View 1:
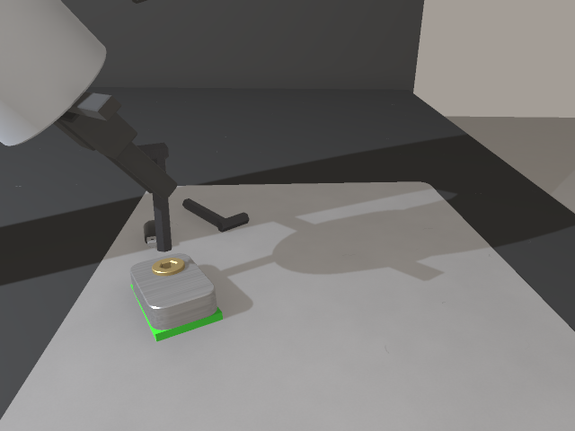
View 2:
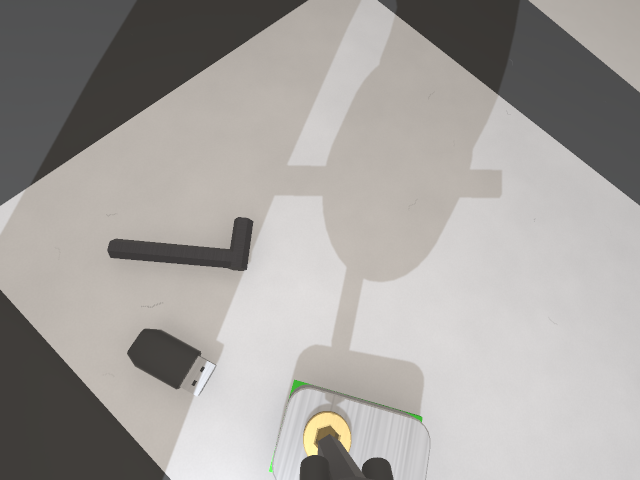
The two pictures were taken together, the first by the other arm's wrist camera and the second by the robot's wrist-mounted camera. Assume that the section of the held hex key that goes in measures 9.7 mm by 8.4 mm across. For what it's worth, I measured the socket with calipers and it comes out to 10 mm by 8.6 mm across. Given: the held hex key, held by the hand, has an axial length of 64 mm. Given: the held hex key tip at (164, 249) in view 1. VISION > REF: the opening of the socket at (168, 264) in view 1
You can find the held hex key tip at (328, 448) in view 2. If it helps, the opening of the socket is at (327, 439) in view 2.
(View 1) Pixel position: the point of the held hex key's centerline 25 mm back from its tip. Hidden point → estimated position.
(161, 210)
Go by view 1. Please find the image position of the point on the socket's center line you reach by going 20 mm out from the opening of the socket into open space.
(163, 234)
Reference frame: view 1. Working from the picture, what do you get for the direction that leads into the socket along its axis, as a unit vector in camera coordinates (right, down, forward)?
[0.03, 0.93, 0.36]
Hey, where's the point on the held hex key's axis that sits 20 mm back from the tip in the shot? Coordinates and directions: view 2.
(335, 462)
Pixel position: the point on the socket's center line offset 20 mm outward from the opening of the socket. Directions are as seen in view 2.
(332, 453)
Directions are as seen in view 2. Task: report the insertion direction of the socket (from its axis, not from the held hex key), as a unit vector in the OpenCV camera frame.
[-0.06, 0.32, 0.94]
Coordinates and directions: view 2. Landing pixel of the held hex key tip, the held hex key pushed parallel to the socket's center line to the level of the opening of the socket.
(326, 441)
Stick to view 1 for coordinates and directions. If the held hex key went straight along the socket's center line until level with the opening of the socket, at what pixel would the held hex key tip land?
(167, 264)
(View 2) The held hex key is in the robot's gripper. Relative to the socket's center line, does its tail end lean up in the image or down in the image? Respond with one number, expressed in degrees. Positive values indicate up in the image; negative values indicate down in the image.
+3
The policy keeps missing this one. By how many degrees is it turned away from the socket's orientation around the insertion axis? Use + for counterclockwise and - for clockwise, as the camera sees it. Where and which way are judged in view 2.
13°
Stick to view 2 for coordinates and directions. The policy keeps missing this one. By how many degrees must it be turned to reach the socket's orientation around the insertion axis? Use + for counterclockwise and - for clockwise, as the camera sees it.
-13°
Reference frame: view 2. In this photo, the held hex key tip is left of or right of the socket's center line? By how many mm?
left, 0.3 mm
